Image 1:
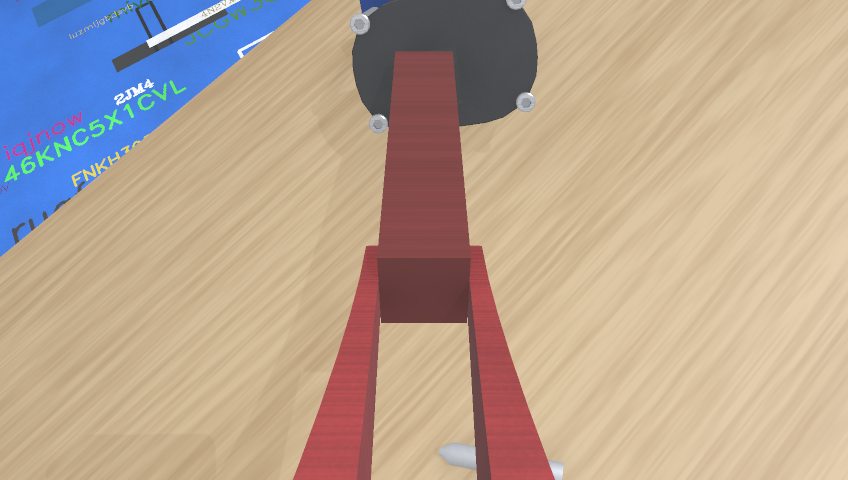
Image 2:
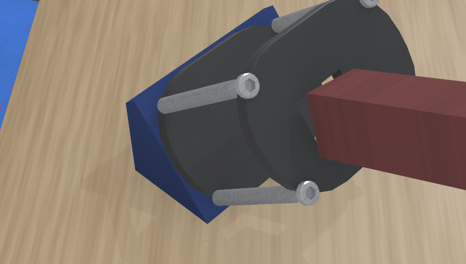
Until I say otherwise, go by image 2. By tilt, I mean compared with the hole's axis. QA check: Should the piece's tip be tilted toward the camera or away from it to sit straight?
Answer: The tip should be tilted 6° away from the camera.
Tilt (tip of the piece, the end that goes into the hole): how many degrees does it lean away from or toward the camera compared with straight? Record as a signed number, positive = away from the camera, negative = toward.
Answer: -6°
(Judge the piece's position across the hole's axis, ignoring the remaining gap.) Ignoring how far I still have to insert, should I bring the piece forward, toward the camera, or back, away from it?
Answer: I should bring it back.
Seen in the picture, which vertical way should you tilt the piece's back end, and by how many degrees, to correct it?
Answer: Up, 14°
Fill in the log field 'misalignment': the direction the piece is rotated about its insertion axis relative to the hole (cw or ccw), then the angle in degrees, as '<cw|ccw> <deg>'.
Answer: cw 9
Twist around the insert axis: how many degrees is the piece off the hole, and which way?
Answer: 9°, clockwise
